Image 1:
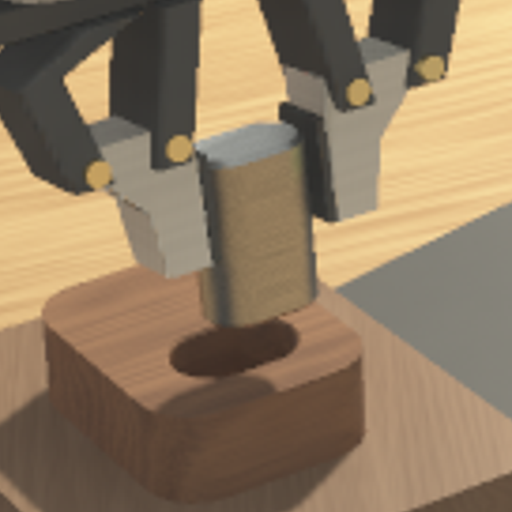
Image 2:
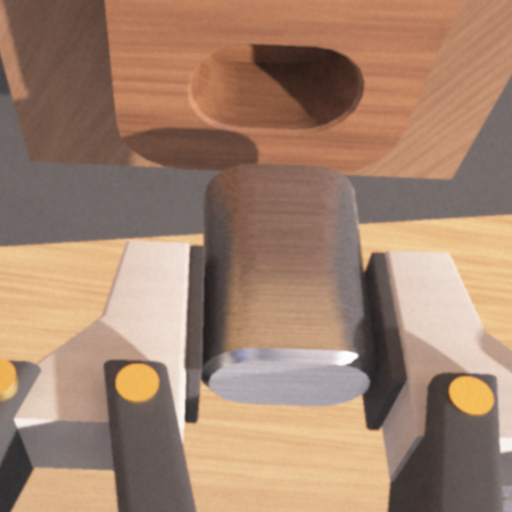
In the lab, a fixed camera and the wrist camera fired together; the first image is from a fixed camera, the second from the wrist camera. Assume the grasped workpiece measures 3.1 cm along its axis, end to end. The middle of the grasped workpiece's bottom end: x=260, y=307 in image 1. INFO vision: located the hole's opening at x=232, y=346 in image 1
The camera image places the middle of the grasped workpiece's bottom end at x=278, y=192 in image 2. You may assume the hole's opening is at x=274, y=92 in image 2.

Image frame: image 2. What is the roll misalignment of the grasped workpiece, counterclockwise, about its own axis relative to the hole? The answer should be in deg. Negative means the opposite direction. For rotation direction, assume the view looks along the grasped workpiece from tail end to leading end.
0.4

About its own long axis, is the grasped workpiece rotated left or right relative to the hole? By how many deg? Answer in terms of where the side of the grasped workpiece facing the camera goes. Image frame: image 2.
Left, 0.4°

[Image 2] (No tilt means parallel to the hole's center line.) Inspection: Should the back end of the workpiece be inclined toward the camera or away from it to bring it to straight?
The back end should be inclined 5.4° away from the camera.

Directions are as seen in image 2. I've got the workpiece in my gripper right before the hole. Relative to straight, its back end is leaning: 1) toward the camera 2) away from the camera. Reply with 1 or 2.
1

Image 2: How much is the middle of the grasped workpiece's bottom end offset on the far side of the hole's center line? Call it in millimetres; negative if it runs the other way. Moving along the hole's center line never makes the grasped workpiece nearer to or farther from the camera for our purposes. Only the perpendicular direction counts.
8

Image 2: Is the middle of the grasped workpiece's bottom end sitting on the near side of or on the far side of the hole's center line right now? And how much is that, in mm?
Far side, 8 mm
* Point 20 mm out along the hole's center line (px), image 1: x=226, y=246
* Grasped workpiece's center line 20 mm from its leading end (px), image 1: x=249, y=200
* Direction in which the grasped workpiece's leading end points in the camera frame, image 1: [0.11, 0.93, 0.36]
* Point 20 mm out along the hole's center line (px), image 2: x=278, y=209
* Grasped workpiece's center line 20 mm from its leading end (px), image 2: x=284, y=308
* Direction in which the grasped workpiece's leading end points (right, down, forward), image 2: [0.03, -0.84, 0.54]
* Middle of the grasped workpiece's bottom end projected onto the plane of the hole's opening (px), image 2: x=276, y=133
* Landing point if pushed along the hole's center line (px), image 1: x=263, y=363
